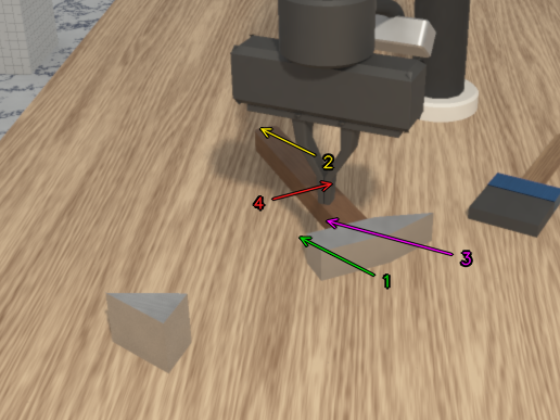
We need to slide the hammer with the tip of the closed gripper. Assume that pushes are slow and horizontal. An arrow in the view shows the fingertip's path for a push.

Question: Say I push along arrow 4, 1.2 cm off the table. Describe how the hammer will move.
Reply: It slides, and turns clockwise by about 20° (seen from above).
